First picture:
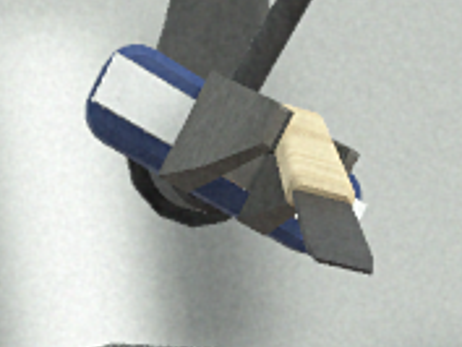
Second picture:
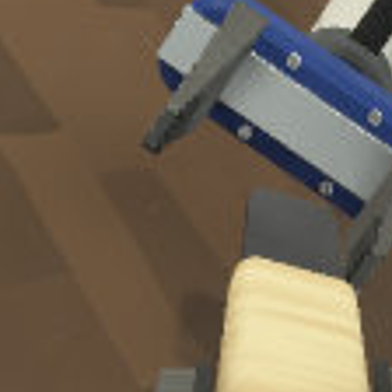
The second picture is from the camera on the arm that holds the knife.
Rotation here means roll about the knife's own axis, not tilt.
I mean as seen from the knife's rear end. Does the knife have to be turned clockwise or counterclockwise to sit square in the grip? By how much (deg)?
counterclockwise, 16 deg
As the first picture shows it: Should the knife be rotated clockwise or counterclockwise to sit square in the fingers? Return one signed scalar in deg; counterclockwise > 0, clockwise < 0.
-16
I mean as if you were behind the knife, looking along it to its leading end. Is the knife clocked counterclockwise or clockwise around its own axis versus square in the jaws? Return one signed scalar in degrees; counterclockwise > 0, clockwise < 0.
-16
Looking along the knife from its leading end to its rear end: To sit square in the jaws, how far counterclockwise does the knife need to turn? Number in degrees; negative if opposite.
-16
